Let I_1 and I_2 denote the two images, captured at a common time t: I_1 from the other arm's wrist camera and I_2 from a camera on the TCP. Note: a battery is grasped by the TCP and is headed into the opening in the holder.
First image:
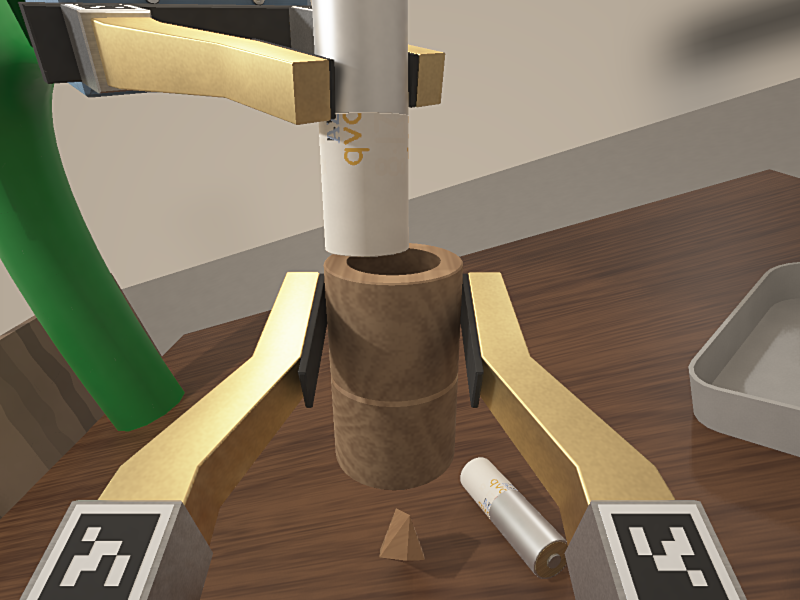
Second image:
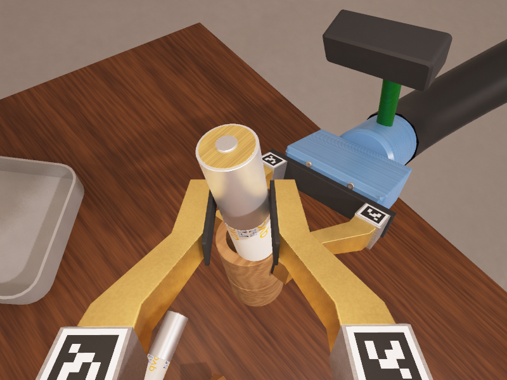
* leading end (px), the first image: [367, 249]
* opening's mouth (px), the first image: [393, 260]
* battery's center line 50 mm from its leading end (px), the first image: [360, 27]
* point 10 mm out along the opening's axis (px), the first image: [393, 220]
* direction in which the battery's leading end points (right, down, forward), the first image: [0.01, 0.96, 0.30]
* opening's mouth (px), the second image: [248, 235]
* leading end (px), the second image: [255, 241]
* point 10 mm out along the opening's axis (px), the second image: [246, 224]
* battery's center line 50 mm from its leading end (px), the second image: [237, 182]
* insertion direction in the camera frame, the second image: [0.08, 0.63, 0.77]
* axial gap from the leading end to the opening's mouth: 0.24 cm
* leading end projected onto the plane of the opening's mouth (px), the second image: [255, 244]
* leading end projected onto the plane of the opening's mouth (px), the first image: [367, 258]

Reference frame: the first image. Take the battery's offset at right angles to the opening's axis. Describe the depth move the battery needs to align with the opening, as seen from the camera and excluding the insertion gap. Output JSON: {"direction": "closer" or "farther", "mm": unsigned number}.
{"direction": "closer", "mm": 2.0}

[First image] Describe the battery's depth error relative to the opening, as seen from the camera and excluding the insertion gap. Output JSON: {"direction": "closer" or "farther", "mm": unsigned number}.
{"direction": "farther", "mm": 2.0}

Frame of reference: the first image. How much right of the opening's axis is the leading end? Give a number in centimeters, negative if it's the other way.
-0.66

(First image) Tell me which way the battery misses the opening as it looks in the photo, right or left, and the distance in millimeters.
Left, 6.6 millimeters

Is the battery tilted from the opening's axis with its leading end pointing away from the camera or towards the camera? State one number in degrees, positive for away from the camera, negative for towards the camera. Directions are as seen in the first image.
-4.7

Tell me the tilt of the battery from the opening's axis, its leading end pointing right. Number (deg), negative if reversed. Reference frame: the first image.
0.1

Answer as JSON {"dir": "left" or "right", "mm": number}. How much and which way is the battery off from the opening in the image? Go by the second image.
{"dir": "right", "mm": 3.0}

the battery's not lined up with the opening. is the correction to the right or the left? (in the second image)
to the left

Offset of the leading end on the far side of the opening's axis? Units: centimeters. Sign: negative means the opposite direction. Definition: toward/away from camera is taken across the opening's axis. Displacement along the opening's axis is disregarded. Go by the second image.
-0.62

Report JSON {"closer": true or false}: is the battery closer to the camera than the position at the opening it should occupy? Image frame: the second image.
{"closer": true}

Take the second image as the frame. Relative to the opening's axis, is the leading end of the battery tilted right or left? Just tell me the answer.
right

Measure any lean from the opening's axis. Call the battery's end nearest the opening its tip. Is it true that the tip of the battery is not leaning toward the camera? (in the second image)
Yes

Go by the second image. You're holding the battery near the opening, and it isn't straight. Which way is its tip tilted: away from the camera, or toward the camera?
away
